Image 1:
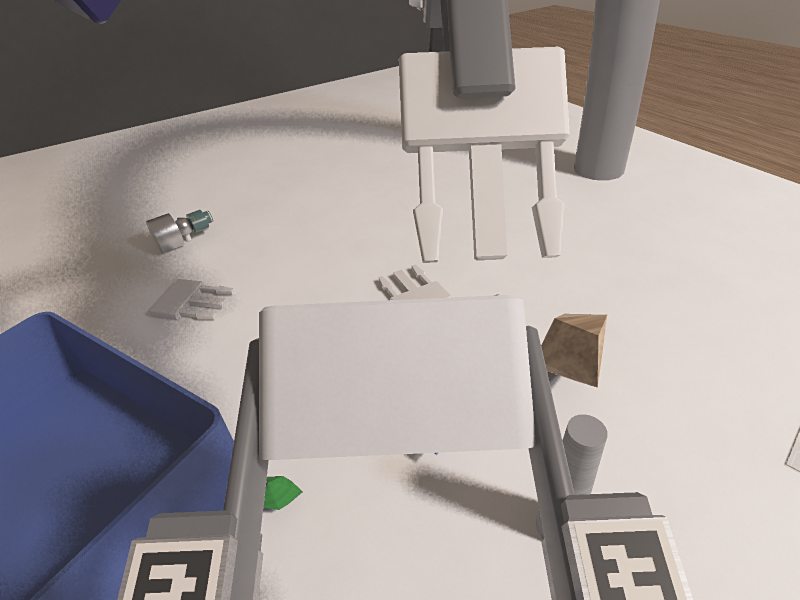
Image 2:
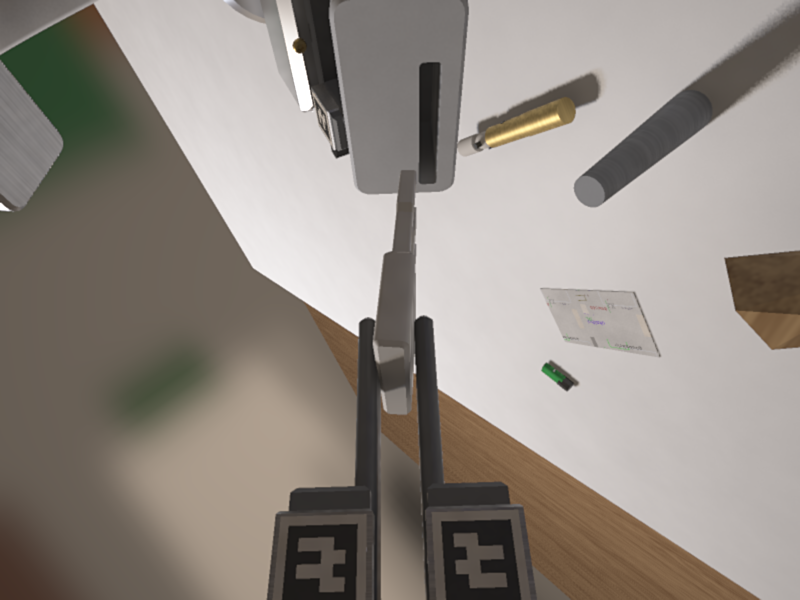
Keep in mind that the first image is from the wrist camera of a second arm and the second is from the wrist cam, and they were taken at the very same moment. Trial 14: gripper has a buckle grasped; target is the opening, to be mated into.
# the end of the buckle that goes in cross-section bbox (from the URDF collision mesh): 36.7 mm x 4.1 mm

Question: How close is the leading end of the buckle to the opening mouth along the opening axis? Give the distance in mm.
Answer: 11.4 mm
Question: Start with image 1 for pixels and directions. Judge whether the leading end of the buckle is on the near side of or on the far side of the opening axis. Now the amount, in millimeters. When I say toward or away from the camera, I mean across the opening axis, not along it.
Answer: Near side, 3.8 mm
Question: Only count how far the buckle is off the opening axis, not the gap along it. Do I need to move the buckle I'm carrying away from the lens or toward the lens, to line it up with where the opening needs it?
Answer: I need to move it away from the lens.
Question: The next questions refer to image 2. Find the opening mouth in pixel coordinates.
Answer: (428, 130)
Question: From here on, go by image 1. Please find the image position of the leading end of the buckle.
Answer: (490, 259)
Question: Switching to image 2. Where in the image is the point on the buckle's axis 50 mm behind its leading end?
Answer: (394, 380)
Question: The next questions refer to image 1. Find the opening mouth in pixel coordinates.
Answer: (414, 312)
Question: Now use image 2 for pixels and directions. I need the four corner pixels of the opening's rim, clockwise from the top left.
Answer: (419, 62), (442, 61), (436, 183), (418, 184)
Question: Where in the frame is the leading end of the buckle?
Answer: (409, 214)
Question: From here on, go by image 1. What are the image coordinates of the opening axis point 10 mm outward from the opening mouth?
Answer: (412, 273)
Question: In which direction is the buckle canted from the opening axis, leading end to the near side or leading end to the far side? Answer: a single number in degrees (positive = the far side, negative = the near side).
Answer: 6
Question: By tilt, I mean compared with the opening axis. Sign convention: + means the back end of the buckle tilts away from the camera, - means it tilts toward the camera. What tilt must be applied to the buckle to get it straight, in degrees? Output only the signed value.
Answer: +6
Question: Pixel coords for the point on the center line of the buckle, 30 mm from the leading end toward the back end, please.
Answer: (484, 138)
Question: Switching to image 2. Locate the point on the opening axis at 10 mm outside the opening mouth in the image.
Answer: (431, 157)
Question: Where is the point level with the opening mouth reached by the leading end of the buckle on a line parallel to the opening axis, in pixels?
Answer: (408, 185)
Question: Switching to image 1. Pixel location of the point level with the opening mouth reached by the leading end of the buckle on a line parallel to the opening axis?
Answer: (494, 305)
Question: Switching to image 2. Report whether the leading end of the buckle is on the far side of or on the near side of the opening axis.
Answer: Far side
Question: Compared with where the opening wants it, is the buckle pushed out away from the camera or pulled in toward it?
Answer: Pushed out
